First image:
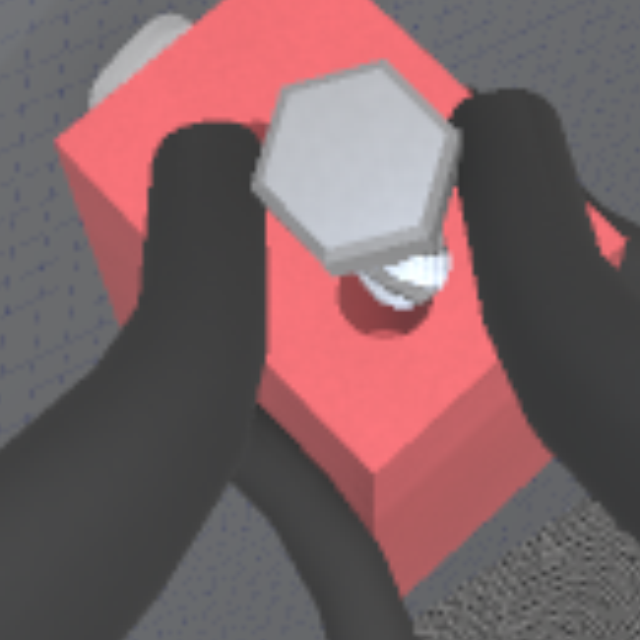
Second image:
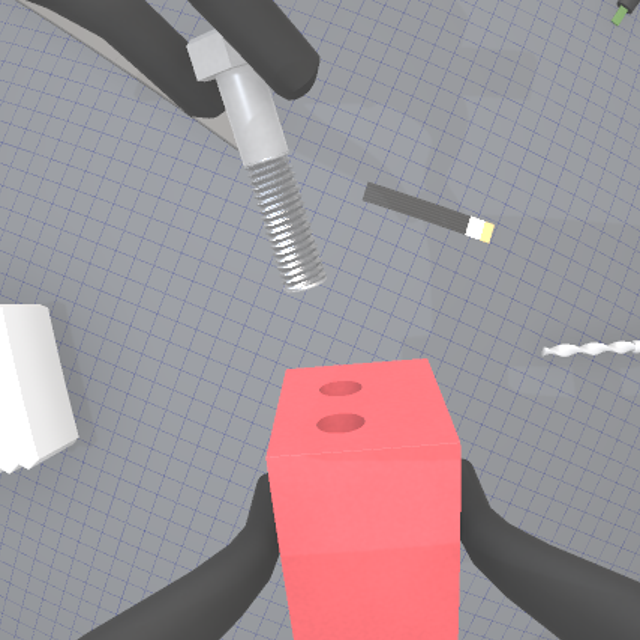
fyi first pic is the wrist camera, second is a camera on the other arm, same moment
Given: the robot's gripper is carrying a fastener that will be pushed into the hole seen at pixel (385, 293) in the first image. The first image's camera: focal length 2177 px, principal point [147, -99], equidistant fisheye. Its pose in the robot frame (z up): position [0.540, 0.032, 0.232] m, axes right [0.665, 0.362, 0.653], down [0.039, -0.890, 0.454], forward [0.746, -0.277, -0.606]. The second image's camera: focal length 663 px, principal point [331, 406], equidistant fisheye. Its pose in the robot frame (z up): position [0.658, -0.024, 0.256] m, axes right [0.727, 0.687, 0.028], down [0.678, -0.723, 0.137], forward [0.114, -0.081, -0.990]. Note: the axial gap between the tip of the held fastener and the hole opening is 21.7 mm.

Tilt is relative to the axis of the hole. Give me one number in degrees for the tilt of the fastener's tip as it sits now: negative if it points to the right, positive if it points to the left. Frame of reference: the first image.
-5°
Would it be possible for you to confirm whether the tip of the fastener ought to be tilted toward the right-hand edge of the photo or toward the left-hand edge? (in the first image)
It ought to be tilted toward the left-hand edge.
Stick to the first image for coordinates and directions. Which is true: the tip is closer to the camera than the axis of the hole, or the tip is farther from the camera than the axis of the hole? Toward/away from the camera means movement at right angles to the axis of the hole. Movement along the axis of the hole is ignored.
closer
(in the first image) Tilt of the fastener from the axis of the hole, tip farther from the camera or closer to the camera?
farther
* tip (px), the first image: [404, 262]
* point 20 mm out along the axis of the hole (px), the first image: [385, 195]
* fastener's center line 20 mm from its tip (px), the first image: [378, 208]
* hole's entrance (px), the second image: [340, 422]
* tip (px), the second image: [305, 284]
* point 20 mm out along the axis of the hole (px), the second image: [328, 288]
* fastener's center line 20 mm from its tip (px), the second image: [259, 136]
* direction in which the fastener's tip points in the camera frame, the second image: [0.28, 0.86, 0.43]
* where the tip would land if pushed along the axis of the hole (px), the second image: [321, 437]
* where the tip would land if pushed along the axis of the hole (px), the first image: [401, 361]
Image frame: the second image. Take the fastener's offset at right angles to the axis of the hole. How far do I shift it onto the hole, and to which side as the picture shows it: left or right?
3 mm to the right
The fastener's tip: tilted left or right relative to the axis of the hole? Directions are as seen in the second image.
right
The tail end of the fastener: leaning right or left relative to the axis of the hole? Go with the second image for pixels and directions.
left
